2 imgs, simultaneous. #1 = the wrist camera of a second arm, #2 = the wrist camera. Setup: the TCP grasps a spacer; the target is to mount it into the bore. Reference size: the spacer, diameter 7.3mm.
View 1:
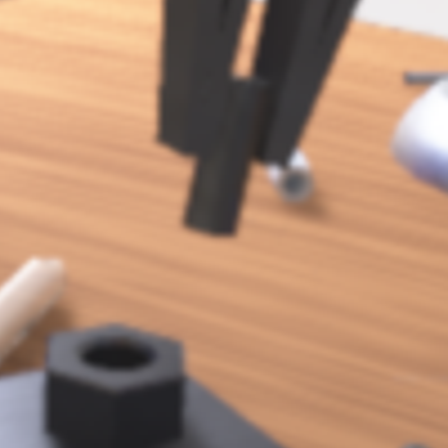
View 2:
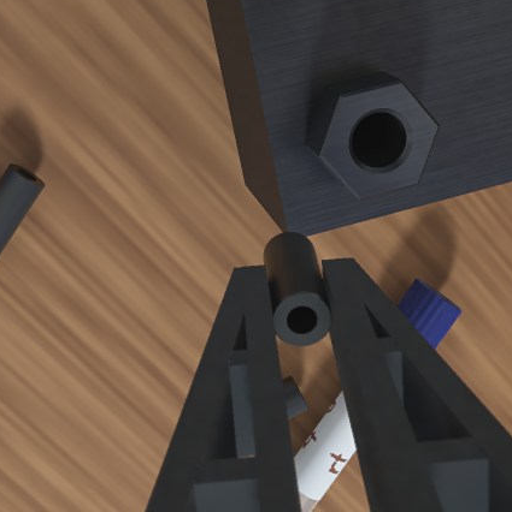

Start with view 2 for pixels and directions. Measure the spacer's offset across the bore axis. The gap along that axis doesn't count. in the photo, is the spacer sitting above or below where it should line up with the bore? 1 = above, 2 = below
2

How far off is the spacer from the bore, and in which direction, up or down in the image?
13.4 mm down

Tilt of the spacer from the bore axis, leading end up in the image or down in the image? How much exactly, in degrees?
3° up

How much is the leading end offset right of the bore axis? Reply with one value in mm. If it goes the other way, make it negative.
-16.1

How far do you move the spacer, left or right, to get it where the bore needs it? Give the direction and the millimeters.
16.1 mm right

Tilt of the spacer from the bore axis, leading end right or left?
right

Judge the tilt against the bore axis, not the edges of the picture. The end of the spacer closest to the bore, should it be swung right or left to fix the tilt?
It should be swung left.

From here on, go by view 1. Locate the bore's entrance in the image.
(116, 353)

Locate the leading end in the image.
(208, 229)

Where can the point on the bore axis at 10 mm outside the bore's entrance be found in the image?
(120, 274)

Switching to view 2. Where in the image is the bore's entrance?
(381, 141)

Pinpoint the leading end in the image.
(289, 256)

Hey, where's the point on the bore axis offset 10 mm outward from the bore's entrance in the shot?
(405, 157)

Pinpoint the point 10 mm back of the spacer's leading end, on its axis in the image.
(295, 286)

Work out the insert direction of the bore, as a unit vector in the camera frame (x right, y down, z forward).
[-0.20, -0.23, 0.95]

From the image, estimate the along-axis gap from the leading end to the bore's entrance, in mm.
9.5

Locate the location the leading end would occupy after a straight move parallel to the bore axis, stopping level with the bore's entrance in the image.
(273, 235)

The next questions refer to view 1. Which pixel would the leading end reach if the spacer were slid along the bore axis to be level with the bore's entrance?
(203, 298)
